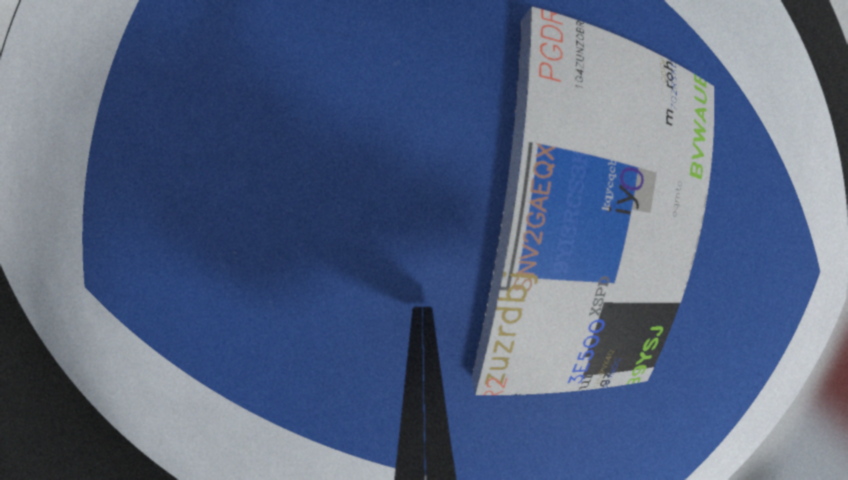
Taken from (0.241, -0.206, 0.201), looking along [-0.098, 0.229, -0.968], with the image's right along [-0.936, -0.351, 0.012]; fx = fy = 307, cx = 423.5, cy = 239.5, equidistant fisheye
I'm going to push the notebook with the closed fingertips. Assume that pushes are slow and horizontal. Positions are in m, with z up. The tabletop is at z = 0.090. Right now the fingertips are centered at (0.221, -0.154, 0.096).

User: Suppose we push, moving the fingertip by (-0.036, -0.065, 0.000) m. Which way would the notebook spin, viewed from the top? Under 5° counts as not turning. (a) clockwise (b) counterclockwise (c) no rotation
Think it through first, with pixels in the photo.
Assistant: The push goes from (422, 311) to (573, 187).
In the photo, it goes mostly right.
The center of mass is at (617, 229).
The push's line passes above the center of mass.
Pushing right, above the center of mass, turns it clockwise.
Answer: a

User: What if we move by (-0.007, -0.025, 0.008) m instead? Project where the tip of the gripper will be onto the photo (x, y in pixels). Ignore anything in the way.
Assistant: (468, 264)

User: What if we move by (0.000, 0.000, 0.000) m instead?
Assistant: (422, 311)
